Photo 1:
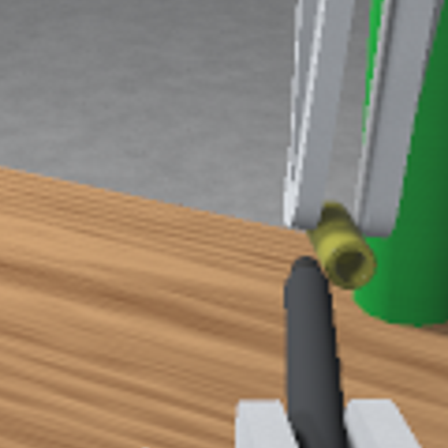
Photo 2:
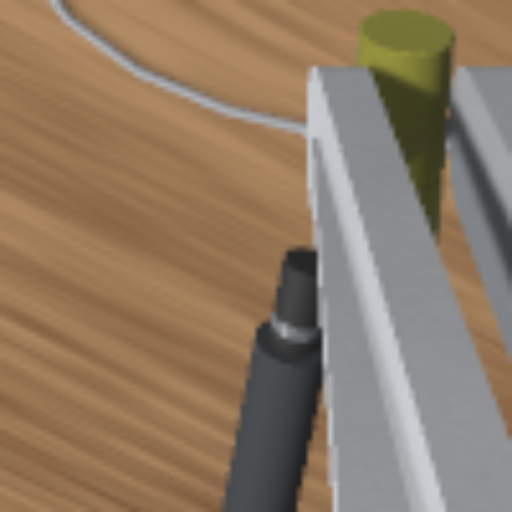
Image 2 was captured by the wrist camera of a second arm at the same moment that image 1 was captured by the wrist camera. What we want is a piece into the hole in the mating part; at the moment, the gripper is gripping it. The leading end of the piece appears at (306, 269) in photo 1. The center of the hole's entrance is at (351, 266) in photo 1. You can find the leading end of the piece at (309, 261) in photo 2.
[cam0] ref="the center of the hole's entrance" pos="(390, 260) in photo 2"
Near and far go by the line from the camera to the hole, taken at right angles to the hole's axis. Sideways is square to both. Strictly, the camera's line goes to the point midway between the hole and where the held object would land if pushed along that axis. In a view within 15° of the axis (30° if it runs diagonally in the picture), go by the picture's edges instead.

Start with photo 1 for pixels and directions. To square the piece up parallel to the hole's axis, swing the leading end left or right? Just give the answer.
left

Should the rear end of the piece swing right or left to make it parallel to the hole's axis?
right

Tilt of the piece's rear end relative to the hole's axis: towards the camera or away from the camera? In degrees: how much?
towards, 3 deg

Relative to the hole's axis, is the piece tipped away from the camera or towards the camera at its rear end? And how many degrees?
towards, 3 deg

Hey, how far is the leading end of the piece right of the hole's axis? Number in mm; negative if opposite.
-6.7

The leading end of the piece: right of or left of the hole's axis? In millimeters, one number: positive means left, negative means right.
6.7
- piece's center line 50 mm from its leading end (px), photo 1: (314, 395)
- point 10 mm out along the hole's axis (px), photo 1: (362, 287)
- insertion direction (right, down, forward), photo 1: [0.02, -0.27, 0.96]
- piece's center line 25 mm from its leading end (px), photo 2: (266, 473)
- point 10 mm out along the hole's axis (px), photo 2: (383, 349)
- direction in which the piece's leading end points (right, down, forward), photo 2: [0.12, -0.92, -0.37]
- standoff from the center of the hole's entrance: 0.9 mm
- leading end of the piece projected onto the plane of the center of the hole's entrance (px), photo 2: (309, 253)
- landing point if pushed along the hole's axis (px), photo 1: (305, 267)
